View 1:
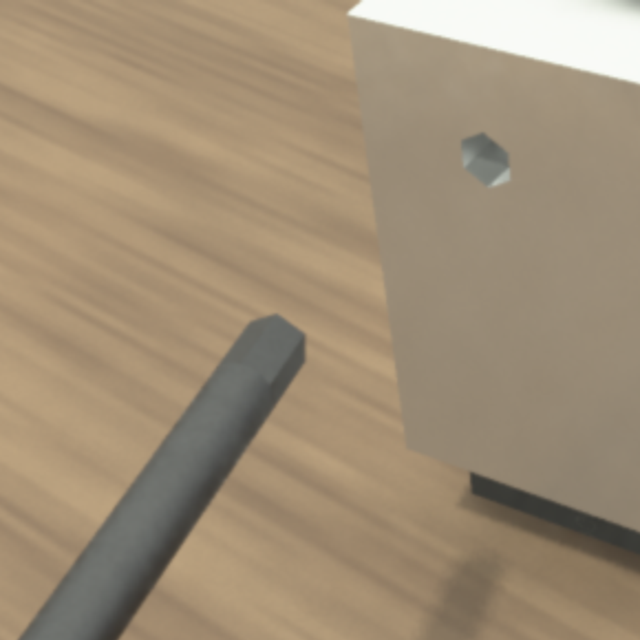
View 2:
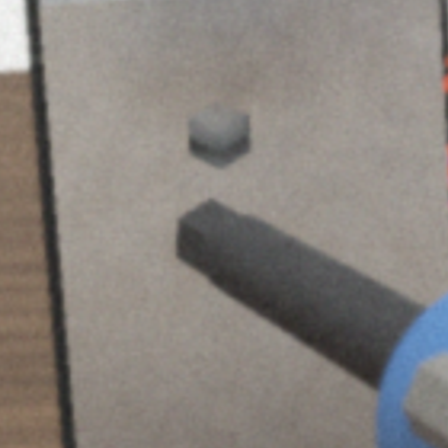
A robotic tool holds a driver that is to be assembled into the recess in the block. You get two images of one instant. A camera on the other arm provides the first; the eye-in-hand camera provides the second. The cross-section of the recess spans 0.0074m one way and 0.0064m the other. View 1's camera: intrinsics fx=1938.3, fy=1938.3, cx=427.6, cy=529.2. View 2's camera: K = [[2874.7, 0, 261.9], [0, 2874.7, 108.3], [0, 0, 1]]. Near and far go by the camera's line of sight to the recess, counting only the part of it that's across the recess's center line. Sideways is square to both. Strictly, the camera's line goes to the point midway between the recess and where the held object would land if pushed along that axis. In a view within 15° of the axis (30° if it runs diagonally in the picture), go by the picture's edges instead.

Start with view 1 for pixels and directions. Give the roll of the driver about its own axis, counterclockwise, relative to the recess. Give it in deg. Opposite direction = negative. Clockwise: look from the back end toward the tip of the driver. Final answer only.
-5.3
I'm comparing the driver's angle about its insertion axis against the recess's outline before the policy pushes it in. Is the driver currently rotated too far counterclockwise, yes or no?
No.
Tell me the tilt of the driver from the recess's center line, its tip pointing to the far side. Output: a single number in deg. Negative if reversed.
+12.9
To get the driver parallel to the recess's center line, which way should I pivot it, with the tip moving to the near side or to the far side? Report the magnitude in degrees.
Near side, 12.9°
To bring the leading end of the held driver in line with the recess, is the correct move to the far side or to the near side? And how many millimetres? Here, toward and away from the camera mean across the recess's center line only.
Near side, 2.0 mm
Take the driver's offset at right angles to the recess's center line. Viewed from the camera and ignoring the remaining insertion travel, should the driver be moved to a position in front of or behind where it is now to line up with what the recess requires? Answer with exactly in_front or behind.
in_front
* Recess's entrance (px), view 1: x=485, y=160
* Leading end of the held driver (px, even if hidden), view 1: x=279, y=339
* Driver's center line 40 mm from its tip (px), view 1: x=111, y=579
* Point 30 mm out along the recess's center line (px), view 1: x=336, y=299
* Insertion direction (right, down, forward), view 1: [0.55, -0.61, 0.58]
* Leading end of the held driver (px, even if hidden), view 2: x=208, y=236
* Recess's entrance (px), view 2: x=219, y=135
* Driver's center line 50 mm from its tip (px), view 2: x=392, y=343
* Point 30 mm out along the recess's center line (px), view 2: x=228, y=206
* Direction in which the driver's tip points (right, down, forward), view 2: [-0.29, -0.12, 0.95]
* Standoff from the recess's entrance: 37.6 mm
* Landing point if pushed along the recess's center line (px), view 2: x=199, y=143
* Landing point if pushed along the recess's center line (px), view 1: x=470, y=161
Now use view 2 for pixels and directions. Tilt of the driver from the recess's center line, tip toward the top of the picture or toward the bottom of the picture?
Down
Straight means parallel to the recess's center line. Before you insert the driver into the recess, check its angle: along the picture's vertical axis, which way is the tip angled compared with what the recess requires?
Down
